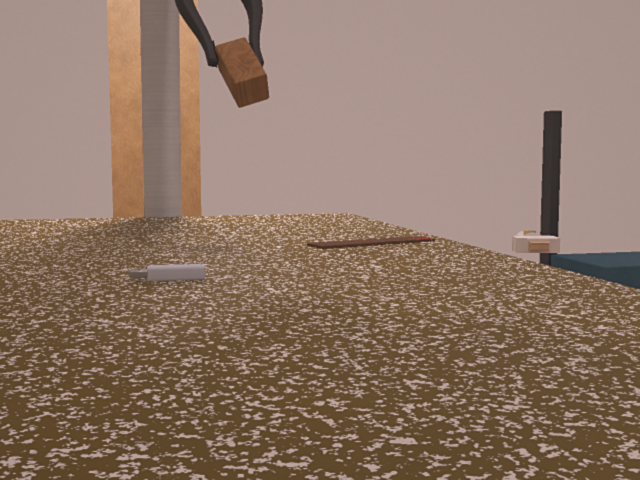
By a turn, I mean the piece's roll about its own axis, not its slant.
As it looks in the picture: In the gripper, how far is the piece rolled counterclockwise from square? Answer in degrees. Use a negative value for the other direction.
+19
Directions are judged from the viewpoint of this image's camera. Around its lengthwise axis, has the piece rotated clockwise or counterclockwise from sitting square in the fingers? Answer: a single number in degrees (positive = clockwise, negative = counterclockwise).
-19
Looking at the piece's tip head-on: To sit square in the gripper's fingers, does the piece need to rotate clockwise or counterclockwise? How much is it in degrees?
clockwise, 19 deg
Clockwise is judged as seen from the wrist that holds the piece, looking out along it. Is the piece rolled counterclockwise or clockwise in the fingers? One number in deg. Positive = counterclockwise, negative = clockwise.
-19
